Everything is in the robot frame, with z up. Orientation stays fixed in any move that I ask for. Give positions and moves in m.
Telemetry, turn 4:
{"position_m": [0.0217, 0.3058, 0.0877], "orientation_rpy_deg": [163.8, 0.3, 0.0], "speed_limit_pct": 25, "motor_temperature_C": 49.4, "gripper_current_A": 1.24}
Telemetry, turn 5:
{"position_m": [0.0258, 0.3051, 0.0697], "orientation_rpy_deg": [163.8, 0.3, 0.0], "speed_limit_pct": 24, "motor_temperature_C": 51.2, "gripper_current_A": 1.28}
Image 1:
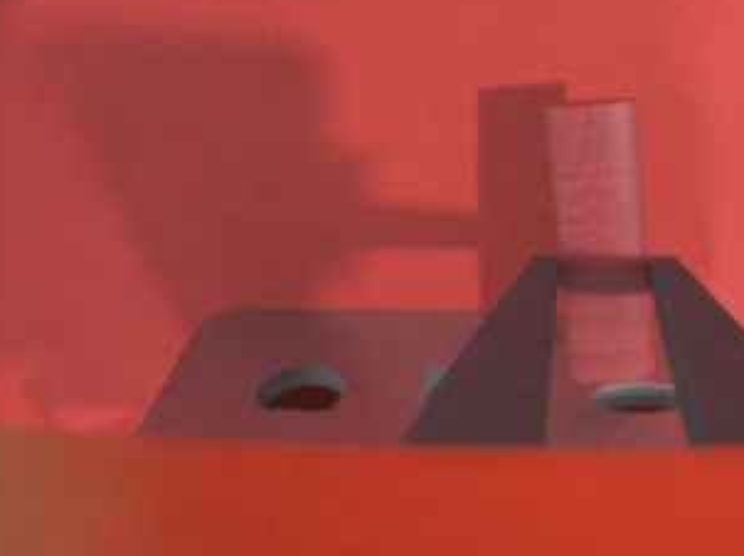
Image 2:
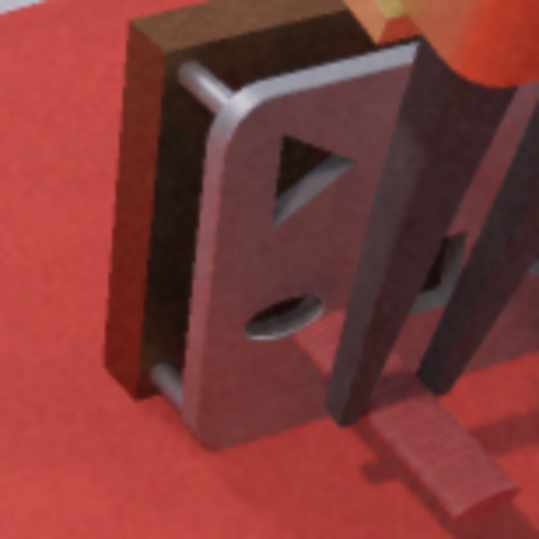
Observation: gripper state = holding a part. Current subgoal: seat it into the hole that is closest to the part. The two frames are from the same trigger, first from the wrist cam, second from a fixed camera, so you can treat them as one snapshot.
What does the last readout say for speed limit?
24%

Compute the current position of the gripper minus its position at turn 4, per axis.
[0.0041, -0.0007, -0.0180]

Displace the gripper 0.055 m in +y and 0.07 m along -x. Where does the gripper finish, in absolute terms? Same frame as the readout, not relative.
[-0.0442, 0.3601, 0.0697]
